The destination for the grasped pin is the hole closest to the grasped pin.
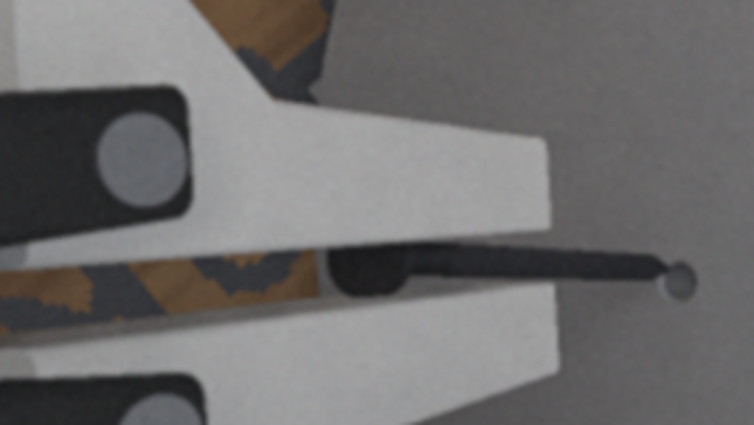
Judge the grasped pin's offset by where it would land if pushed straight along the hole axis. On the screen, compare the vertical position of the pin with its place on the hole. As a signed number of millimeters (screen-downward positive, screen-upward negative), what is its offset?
-1 mm

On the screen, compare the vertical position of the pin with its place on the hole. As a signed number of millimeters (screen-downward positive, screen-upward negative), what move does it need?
+1 mm

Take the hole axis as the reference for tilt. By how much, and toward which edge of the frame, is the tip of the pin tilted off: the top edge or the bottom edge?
5.1° toward the bottom edge

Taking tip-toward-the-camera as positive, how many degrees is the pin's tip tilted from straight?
-6.9 degrees

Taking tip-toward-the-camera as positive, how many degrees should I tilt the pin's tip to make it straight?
6.9 degrees
